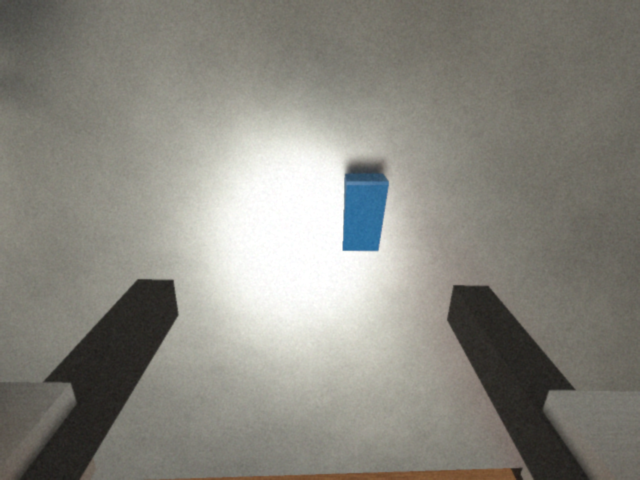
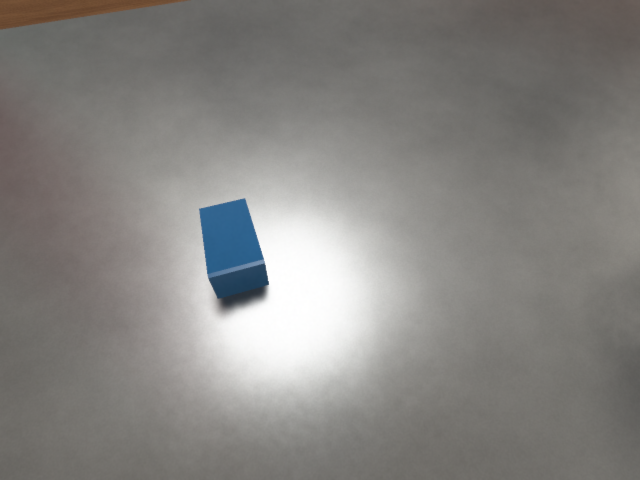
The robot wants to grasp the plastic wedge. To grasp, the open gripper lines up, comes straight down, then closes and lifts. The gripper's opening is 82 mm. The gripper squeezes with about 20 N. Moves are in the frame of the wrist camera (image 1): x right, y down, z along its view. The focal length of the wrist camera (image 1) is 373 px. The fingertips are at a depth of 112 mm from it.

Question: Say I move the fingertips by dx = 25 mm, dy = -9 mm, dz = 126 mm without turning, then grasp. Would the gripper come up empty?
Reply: Yes

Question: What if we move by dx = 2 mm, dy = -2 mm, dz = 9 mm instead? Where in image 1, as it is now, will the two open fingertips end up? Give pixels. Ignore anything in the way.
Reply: (194, 286) and (445, 291)

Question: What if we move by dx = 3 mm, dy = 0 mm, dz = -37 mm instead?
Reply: (120, 325) and (528, 332)

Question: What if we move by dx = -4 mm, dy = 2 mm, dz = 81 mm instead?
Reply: (229, 276) and (387, 279)

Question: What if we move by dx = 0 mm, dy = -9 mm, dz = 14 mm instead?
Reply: (193, 264) and (434, 268)
